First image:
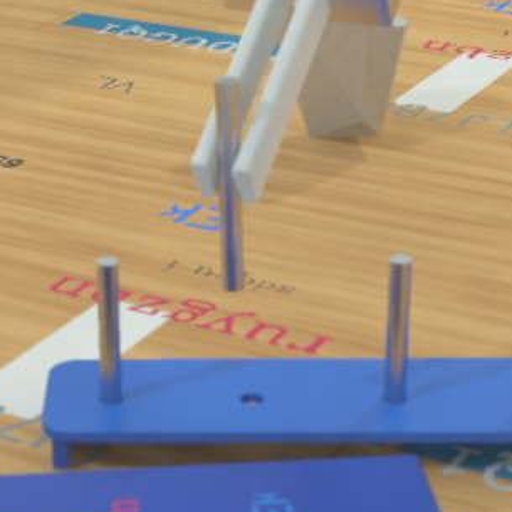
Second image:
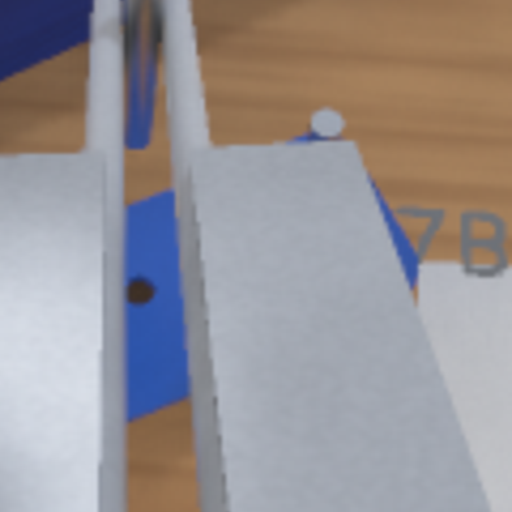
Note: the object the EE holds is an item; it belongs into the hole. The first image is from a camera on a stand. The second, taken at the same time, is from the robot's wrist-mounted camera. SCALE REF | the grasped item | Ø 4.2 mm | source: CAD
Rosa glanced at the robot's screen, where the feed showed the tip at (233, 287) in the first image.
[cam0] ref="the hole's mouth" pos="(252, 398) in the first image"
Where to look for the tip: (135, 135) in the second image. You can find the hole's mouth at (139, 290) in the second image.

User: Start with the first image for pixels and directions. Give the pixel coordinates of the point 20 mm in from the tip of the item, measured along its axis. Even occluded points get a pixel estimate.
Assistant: (229, 181)
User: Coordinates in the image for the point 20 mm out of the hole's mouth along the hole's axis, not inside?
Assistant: (252, 302)
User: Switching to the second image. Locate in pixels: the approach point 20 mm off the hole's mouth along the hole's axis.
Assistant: (137, 230)
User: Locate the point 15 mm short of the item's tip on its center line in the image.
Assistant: (140, 73)
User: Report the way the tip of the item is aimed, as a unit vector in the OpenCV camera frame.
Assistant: [-0.06, 0.58, 0.82]
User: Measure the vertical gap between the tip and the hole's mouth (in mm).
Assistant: 27
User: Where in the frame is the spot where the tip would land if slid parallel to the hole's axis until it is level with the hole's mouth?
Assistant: (137, 228)
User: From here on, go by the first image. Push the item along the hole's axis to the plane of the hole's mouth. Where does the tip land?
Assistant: (232, 421)
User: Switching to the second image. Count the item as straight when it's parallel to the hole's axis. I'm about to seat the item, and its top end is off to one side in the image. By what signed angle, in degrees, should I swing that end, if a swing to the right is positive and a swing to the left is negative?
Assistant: -3°
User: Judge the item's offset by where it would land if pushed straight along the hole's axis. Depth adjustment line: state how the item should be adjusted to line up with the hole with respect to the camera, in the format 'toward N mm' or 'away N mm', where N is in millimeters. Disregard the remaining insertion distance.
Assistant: toward 10 mm
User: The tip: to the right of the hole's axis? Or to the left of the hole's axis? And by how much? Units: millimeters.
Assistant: 0 mm
